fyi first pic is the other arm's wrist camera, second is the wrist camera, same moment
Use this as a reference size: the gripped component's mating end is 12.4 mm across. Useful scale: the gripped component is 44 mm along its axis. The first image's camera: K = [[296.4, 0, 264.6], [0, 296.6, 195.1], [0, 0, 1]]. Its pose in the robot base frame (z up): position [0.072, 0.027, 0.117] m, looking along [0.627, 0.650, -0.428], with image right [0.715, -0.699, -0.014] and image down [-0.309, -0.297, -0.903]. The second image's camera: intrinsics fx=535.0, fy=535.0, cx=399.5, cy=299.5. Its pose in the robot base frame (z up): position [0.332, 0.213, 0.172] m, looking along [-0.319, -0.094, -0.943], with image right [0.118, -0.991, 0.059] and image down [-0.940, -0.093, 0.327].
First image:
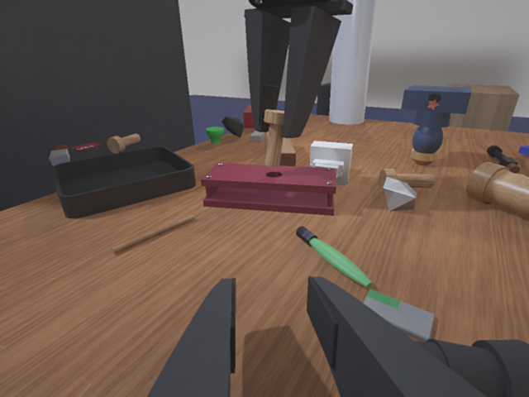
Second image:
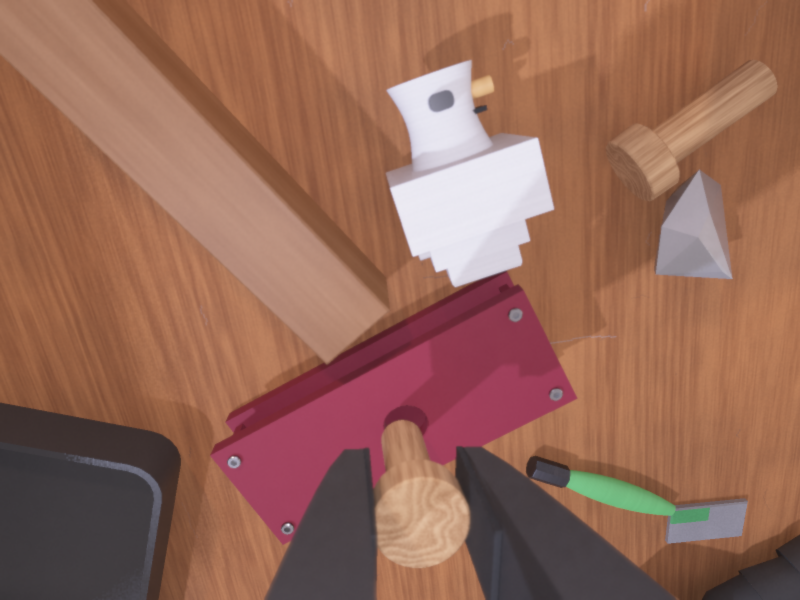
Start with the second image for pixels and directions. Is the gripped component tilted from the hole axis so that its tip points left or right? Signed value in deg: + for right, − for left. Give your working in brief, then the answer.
Tip at (401, 439)
30 mm back along its center line: (414, 491)
If it were straight, that would be at (409, 508)
The difference has a component of 6.6 px right
At about 4.04 px/mm, that's 6.6 / 4.04 = 1.6 mm
Its tail end leans asin(1.6 / 30) = 3° that way, so its tip points left
So: -3
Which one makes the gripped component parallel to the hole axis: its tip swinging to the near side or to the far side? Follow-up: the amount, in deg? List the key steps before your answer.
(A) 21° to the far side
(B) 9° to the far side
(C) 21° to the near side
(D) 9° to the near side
If it were straight, the gripped component would be seen about 34° from end-on
It's seen about 25° from end-on
Its tail end leans 34 - 25 = 9° to the near side, so its tip points to the far side
So: D
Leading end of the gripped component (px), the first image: (272, 165)
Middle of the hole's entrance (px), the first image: (273, 174)
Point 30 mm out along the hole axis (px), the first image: (273, 139)
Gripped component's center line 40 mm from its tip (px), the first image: (278, 116)
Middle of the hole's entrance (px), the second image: (406, 425)
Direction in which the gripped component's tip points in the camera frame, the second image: [-0.10, -0.17, 0.98]
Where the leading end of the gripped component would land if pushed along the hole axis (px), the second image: (400, 425)
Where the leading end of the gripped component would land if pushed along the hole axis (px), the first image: (272, 173)
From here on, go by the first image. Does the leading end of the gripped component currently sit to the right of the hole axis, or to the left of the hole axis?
Left
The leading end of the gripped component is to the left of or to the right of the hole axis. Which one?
Left
